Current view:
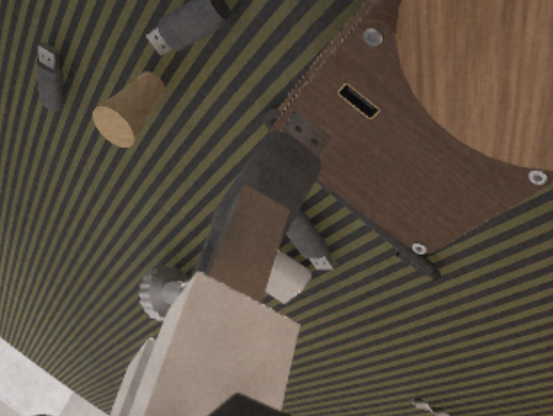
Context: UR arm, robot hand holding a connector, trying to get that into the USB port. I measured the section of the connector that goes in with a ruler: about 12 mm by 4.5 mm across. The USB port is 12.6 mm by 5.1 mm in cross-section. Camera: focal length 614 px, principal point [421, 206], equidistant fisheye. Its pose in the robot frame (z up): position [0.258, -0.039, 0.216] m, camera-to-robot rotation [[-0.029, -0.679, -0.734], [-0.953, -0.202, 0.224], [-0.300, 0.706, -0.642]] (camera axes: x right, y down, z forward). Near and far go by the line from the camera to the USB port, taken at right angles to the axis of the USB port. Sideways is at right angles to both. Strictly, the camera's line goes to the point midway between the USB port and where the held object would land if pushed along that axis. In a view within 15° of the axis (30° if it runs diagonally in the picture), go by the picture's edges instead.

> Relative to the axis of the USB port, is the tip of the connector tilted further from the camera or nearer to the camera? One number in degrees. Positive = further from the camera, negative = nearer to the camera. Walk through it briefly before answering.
Tip at [309, 128]
20 mm back along its center line: [281, 173]
If it were straight, that would be at [276, 178]
The difference has a component of 6.7 px nearer to the camera
At about 2.4 px/mm, that's 6.7 / 2.4 = 2.8 mm
Its back end leans asin(2.8 / 20) = 8° that way, so its tip points further from the camera
So: +8
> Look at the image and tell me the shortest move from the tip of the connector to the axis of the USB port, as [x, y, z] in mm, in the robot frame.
[-7.3, -4.2, 0.0]
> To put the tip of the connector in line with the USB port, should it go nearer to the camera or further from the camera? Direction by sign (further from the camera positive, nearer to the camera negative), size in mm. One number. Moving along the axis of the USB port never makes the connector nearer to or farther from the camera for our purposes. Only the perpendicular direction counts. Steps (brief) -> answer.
Tip at [309, 128], USB port at [358, 101]
Gap along the axis ≈ 22.8 mm
Pushed straight in, it lands at [343, 79]
Its miss has a component of 9.7 px nearer to the camera
Scale that way ≈ 2.45 px/mm
Offset = 9.7 / 2.45 = 4.0 mm
So: +4.0
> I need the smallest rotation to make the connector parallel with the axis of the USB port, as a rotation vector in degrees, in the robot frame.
[-5, -6, 0]
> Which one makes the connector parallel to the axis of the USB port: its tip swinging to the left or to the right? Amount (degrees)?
1 degree right
